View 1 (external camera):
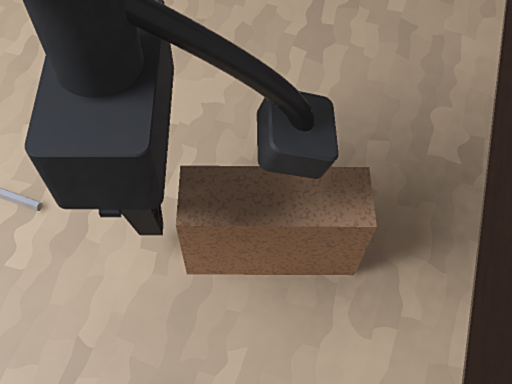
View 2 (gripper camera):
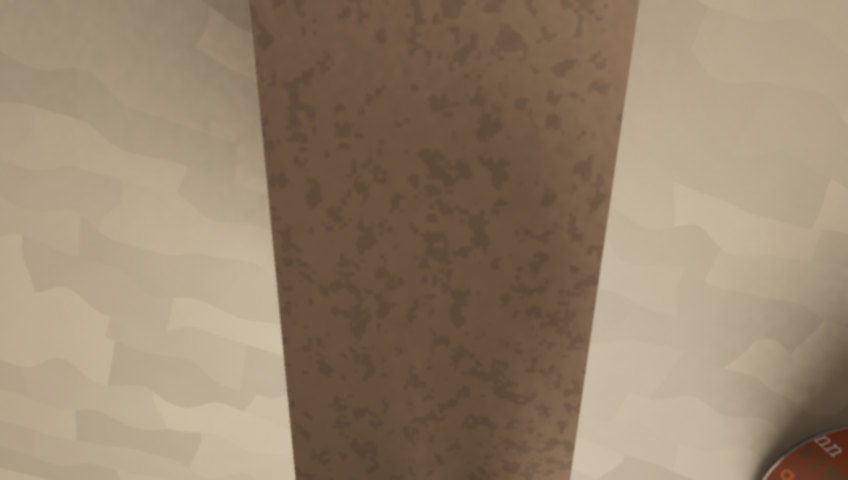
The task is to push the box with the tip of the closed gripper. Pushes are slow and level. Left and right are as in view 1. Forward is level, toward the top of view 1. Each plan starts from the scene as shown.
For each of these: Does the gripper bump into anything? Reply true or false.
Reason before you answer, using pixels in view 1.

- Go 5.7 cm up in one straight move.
Path of the gripper's tip: [151, 229] to [139, 192]
Height above the table: 3.2 cm to 8.9 cm
Nothing is in the way.
Answer: false

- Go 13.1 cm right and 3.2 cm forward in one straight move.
Path of the gripper's tip: [151, 229] to [319, 195]
Height above the table: 3.2 cm to 3.2 cm
After 1.6 cm, a finger hits the box at [177, 209].
Answer: true

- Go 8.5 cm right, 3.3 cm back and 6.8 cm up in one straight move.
Path of the gripper's tip: [151, 229] to [266, 230]
Height above the table: 3.2 cm to 10.0 cm
After 2.2 cm, a finger hits the box at [176, 217].
Answer: true
